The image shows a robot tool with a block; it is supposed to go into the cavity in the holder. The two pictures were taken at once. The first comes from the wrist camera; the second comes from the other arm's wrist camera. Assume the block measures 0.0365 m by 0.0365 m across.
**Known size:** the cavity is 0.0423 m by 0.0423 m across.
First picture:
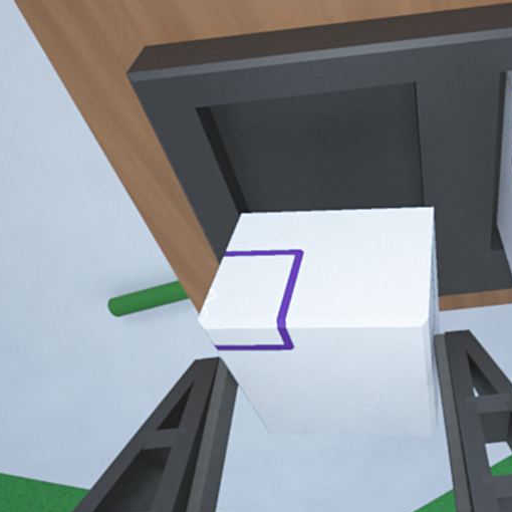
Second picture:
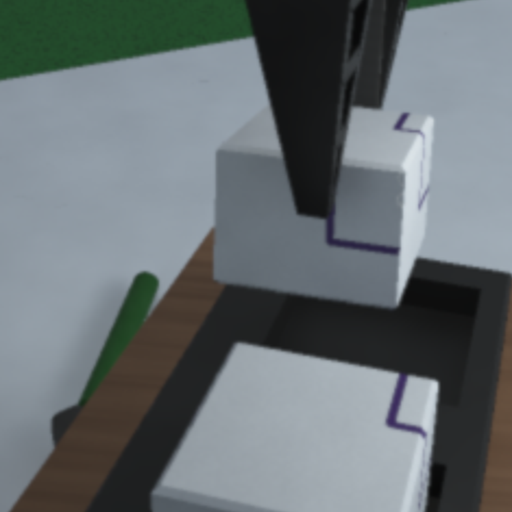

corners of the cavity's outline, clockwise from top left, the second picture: x=306, y=258, x=481, y=288, x=458, y=407, x=250, y=366
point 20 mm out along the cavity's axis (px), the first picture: x=325, y=250
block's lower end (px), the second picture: x=325, y=259
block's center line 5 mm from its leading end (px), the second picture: x=326, y=237
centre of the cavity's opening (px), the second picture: x=374, y=325
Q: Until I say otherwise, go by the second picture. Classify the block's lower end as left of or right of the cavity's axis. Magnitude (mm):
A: left, 11.2 mm
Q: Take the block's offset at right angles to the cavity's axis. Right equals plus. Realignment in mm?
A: 11.2 mm
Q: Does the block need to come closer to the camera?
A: No.
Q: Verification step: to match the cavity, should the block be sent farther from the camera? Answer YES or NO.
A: YES
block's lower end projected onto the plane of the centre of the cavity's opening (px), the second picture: x=322, y=326
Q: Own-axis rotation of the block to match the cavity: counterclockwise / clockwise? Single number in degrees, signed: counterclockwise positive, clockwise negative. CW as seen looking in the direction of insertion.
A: 0
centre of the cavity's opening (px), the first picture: x=328, y=193
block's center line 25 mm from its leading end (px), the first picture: x=336, y=371
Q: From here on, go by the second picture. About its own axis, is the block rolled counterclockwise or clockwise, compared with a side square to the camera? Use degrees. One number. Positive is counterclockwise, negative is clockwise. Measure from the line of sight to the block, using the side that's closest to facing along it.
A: -13
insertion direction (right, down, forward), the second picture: [-0.05, 0.93, 0.36]
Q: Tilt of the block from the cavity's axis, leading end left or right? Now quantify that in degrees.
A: 0 degrees
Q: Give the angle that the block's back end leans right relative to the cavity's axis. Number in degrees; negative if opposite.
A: 0
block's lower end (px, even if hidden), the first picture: x=353, y=278
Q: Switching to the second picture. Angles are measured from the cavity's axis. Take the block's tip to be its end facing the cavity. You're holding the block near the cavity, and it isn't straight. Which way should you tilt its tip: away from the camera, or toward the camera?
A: away
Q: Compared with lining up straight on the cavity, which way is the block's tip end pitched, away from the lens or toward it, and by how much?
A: Toward the lens, 8°
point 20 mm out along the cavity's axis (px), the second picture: x=379, y=246
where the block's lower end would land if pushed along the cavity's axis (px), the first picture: x=353, y=231
